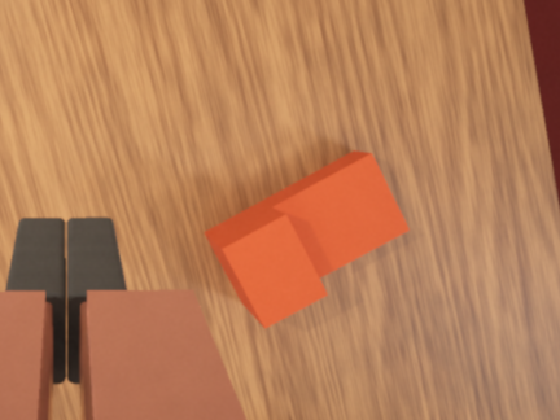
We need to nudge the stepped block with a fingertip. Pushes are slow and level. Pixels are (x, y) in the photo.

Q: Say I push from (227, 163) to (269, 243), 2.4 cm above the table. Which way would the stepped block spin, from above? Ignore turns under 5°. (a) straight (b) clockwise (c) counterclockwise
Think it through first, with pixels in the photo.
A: In the photo, it goes mostly down.
The center of mass is at (294, 241). Projected to the push's height, it's at (302, 245).
The push's line passes left of the center of mass.
Pushing down, left of the center of mass, turns it counterclockwise.
Answer: c
